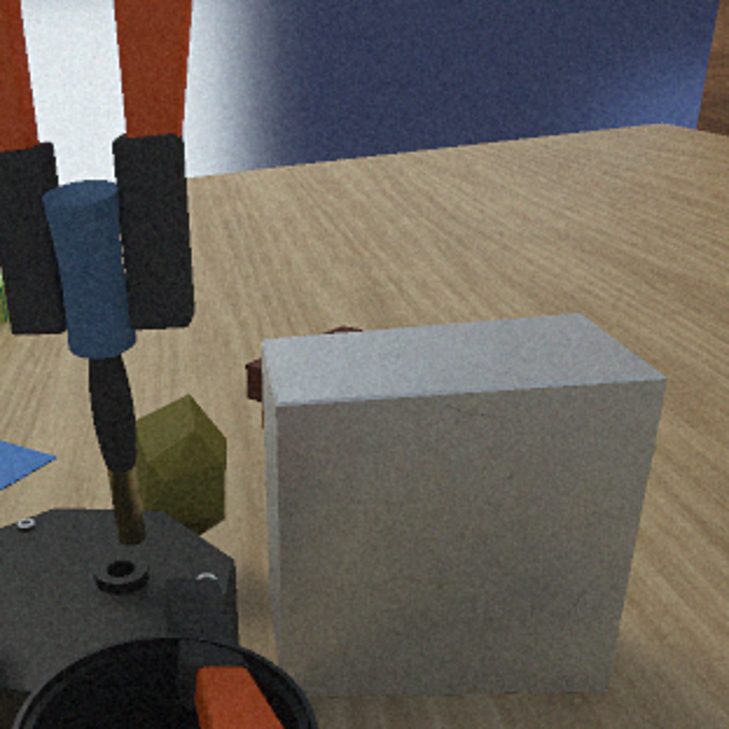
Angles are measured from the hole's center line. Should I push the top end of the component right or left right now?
Right
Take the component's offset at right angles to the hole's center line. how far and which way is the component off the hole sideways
3 mm right
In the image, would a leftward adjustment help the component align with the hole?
Yes
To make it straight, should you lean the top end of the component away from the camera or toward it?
away
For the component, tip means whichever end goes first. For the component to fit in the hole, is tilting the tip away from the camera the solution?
No
